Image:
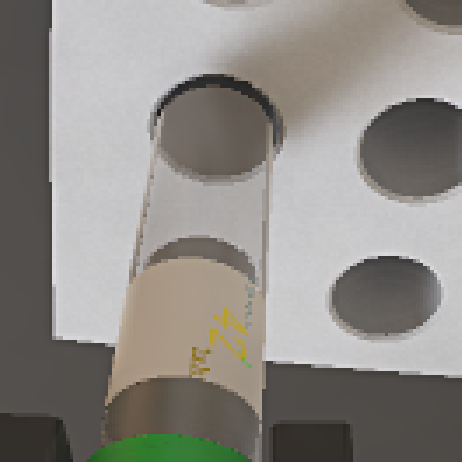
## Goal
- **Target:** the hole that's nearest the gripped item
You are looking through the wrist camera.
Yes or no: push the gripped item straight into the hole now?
Yes. It's lined up and straight, so guide it straight in.
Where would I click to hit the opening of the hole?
(216, 130)
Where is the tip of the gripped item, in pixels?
(215, 131)
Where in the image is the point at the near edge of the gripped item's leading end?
(220, 88)
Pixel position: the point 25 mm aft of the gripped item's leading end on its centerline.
(202, 243)
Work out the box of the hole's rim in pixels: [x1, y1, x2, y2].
[154, 78, 279, 180]
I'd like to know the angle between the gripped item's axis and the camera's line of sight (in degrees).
36
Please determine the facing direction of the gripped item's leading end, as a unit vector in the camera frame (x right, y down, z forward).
[0.00, -0.56, 0.83]
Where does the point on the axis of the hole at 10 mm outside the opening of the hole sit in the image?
(211, 172)
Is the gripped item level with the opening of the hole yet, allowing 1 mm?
Yes
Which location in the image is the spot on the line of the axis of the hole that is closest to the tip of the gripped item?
(216, 131)
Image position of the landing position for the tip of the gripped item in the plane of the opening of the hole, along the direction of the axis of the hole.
(215, 131)
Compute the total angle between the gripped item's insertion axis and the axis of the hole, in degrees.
0
